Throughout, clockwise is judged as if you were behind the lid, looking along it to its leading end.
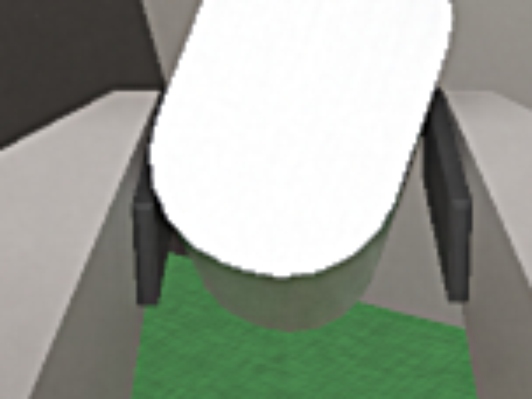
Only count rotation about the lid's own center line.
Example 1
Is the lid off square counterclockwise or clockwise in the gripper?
clockwise
